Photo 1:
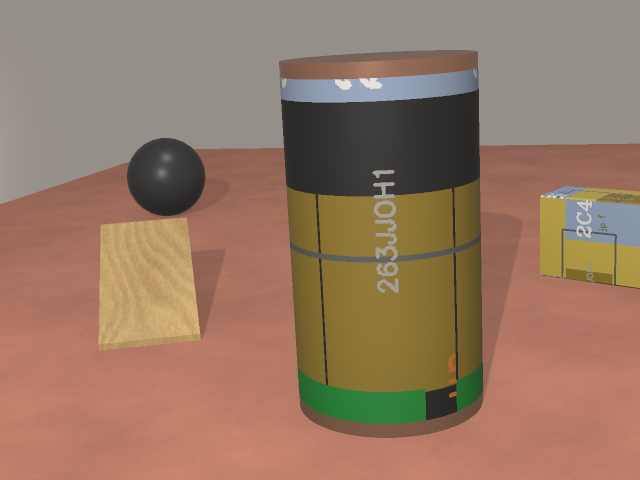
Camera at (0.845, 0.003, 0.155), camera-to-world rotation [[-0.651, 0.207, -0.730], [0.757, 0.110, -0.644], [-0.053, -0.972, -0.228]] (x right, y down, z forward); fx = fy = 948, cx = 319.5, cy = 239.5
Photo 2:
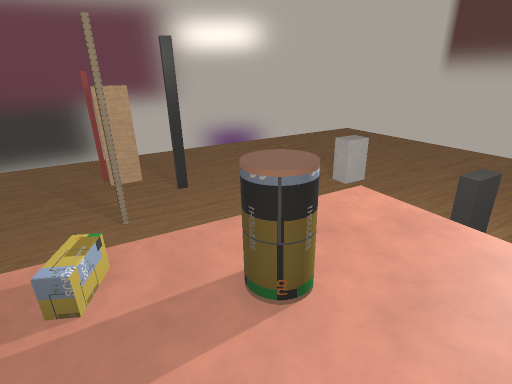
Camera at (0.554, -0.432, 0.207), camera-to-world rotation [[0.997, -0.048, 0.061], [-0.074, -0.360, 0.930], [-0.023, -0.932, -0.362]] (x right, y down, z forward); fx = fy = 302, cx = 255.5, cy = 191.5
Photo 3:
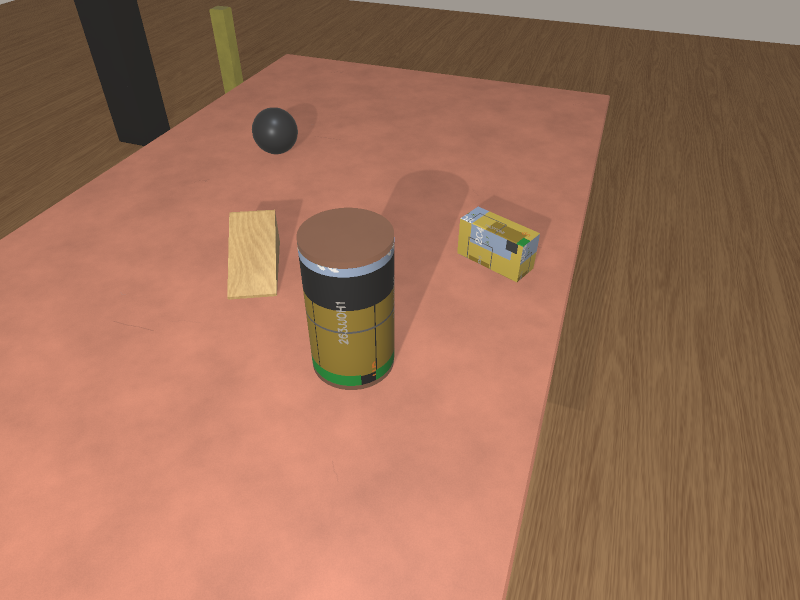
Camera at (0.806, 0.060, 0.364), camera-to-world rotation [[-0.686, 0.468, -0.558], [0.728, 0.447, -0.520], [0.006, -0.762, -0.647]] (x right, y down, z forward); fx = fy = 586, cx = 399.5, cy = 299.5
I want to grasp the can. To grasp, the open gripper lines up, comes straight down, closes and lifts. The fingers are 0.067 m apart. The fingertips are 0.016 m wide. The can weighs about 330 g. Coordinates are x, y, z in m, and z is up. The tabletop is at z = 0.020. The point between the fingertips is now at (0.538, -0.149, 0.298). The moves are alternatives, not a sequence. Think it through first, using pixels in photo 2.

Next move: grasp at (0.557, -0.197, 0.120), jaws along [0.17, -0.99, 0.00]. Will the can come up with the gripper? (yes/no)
Open fingertips: (233, 175) and (250, 202)
Their height above the table: 0.100 m
Way in: clear.
The fingers overlap it by 0.022 m from their tips.
They meet a corner or a slope.
That's too steep for friction to hold.
Answer: no

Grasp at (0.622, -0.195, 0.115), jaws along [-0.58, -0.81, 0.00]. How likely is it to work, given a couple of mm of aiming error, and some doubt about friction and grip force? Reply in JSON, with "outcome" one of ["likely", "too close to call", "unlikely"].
Open fingertips: (301, 202) and (330, 177)
Their height above the table: 0.095 m
Way in: a finger hits the can at (289, 170).
Answer: {"outcome": "unlikely"}
